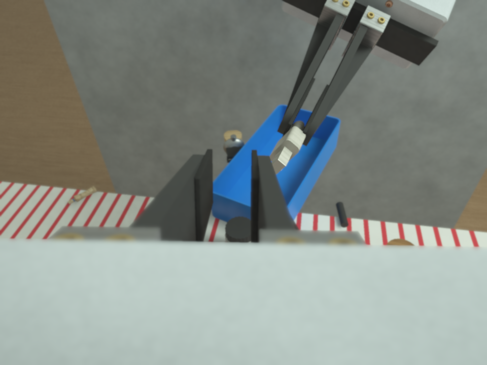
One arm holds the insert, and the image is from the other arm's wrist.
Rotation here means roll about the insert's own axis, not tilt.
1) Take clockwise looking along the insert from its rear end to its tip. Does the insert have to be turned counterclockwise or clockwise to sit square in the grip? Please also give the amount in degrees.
clockwise, 16 deg
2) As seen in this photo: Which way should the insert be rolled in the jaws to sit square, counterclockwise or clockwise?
counterclockwise
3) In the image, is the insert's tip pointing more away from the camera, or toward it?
toward
